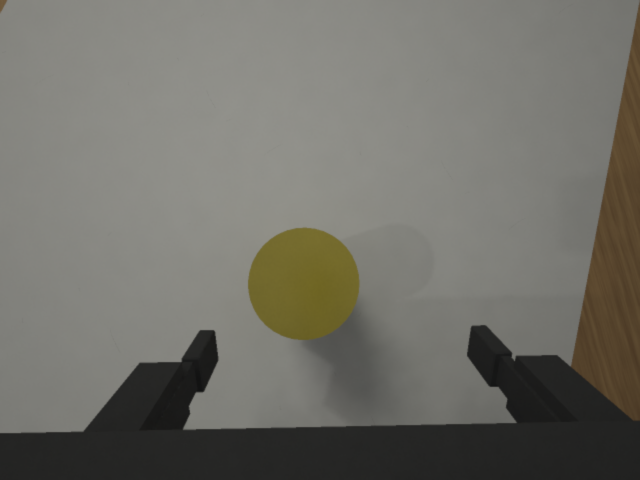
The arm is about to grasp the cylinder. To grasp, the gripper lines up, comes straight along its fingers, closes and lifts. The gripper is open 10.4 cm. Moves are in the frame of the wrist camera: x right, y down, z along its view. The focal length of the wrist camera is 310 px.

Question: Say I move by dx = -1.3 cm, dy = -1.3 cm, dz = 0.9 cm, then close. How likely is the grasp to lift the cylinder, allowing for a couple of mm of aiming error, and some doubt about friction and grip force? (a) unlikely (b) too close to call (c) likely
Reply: c

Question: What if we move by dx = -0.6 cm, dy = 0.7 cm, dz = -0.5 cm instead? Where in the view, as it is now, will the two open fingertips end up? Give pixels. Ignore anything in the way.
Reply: (197, 366) and (459, 361)

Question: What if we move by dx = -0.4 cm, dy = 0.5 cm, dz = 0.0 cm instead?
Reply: (207, 358) and (458, 353)

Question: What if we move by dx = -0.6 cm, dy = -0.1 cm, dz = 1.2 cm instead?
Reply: (212, 334) and (441, 330)

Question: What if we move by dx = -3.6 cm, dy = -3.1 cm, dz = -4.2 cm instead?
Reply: (37, 283) and (410, 277)

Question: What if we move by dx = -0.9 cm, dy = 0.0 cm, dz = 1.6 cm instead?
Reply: (210, 333) and (433, 329)

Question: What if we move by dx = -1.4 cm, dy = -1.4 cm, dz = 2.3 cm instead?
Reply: (205, 300) and (418, 297)
